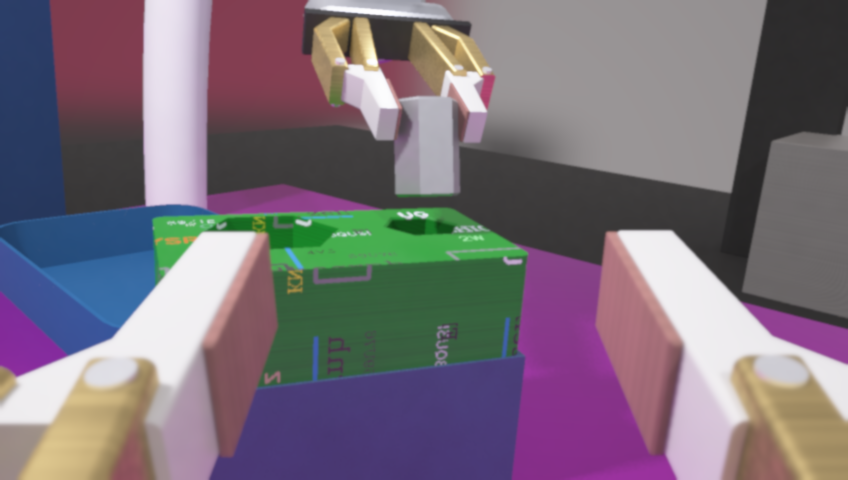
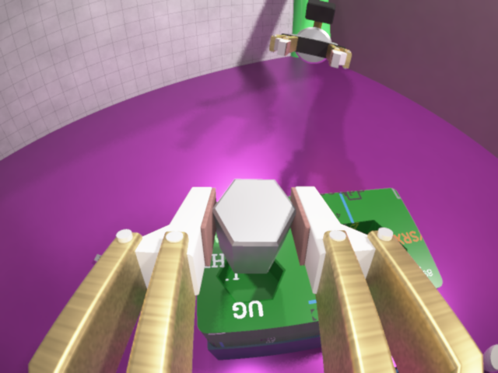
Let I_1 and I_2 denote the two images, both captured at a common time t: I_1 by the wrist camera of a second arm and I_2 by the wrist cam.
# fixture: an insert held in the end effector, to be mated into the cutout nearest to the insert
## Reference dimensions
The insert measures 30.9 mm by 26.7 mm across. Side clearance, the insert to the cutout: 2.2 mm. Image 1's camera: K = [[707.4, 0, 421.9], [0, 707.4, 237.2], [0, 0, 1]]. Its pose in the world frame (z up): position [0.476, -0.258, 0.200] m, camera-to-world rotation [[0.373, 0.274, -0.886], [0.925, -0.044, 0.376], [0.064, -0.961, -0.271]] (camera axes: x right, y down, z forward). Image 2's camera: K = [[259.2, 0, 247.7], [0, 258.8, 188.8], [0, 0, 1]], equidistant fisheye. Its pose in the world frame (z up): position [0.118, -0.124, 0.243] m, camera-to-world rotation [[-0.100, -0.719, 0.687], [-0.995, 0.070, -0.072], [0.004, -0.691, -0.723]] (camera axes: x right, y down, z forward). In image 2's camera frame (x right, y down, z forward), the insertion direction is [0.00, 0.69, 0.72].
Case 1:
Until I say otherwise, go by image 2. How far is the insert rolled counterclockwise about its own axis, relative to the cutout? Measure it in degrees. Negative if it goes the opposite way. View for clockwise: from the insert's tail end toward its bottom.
-6
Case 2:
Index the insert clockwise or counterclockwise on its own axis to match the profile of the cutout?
Counterclockwise
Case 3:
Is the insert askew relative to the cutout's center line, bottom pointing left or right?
Left
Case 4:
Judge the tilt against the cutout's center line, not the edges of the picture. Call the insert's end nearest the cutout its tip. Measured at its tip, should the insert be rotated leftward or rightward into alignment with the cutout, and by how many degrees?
Rightward, 2°
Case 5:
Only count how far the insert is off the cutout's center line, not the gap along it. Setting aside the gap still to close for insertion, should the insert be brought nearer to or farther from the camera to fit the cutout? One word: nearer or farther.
nearer
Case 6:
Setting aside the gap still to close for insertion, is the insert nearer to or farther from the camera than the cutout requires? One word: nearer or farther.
farther
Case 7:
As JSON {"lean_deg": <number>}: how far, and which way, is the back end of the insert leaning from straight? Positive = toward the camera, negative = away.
{"lean_deg": 12}
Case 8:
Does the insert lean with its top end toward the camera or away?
toward
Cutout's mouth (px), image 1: (421, 225)
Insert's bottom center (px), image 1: (428, 195)
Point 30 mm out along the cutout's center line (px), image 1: (425, 162)
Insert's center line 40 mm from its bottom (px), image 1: (426, 108)
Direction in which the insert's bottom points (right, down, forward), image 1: [0.02, 1.00, 0.08]
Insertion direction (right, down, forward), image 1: [-0.06, 0.96, 0.27]
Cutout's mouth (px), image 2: (251, 273)
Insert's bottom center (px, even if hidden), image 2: (250, 248)
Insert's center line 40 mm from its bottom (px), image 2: (254, 213)
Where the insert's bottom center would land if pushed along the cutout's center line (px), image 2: (250, 262)
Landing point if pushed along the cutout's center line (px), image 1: (426, 228)
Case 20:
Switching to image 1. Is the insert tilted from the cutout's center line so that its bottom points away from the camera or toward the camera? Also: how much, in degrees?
Toward, 11 degrees
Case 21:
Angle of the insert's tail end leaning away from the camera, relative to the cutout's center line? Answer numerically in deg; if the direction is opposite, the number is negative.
+11
